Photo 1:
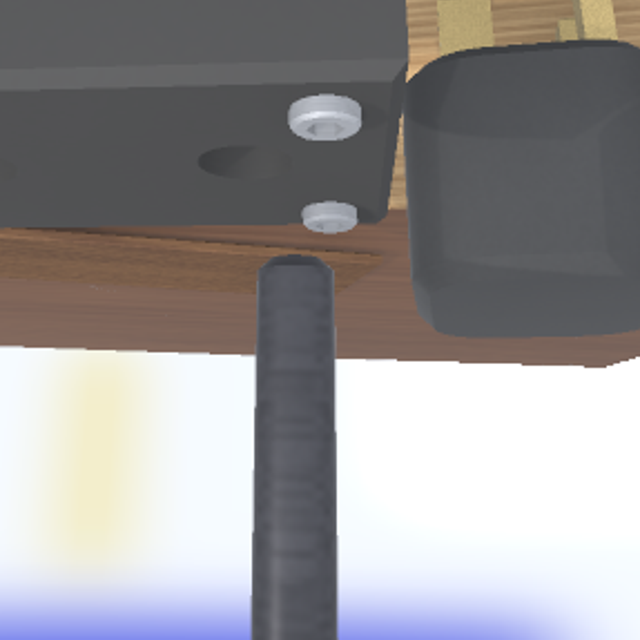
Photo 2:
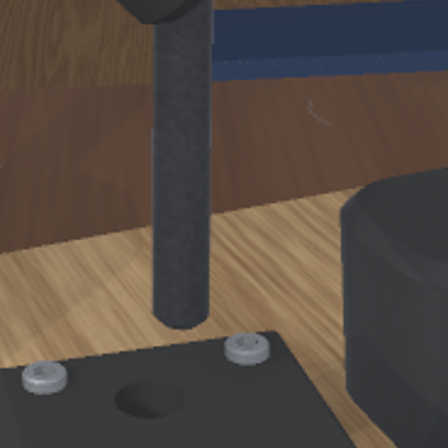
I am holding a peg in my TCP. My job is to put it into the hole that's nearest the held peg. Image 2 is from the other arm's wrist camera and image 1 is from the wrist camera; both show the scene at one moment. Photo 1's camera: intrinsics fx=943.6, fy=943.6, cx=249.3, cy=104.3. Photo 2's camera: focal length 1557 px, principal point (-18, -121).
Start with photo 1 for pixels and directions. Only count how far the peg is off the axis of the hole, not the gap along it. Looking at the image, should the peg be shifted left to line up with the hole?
Yes
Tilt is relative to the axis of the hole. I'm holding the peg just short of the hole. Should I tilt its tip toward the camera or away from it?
Away from the camera.
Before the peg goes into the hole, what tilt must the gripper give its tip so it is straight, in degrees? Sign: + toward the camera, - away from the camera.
-3°
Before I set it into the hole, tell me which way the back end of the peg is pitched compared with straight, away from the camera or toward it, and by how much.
Away from the camera by 3°
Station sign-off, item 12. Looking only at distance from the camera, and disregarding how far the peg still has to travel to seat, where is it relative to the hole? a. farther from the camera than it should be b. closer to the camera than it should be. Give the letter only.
a
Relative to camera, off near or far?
Far
